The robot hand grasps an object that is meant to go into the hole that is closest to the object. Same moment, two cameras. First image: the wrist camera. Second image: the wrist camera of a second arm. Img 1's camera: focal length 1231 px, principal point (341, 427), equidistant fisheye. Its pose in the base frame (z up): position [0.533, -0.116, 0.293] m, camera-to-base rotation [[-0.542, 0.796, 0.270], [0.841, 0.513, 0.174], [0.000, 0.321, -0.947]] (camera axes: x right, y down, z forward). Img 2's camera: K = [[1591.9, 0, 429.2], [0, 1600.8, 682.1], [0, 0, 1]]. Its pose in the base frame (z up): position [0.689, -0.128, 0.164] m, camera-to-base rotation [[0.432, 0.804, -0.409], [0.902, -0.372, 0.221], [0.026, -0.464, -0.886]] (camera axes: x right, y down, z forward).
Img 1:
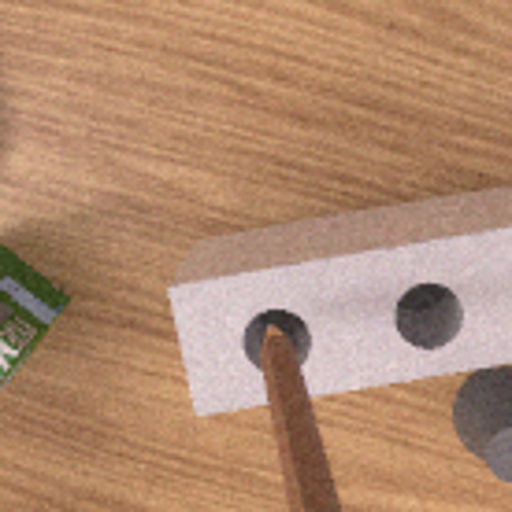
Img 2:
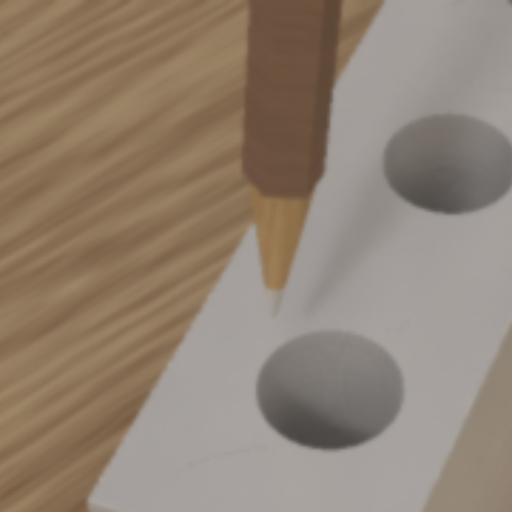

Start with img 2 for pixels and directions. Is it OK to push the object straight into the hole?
Not yet. Swing the object's back end 7° left and 4° toward the camera, pivoting on its leading end. Shift the object 5.1 mm right and 2.9 mm toward the camera. Then slide it straight in.
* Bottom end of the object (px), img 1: (271, 325)
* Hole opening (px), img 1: (277, 342)
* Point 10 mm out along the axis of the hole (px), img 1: (274, 354)
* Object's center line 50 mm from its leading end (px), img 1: (291, 410)
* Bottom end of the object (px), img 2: (272, 315)
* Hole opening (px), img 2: (330, 389)
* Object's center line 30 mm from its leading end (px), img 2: (292, 44)
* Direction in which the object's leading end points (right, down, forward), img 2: [-0.14, 0.52, 0.84]
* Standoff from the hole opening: 8.1 mm
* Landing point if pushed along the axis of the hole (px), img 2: (277, 369)
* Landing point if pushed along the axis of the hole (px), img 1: (273, 316)
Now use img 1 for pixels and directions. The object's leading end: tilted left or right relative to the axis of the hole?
Left
